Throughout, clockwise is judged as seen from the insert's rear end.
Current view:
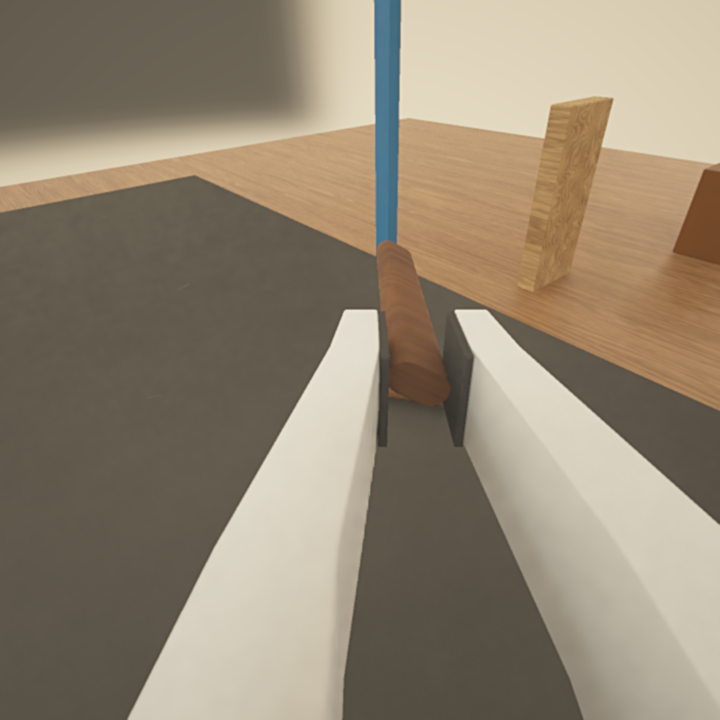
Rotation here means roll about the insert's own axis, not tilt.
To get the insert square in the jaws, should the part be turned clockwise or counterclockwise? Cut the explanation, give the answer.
counterclockwise
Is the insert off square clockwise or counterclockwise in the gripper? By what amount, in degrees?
clockwise, 28 degrees
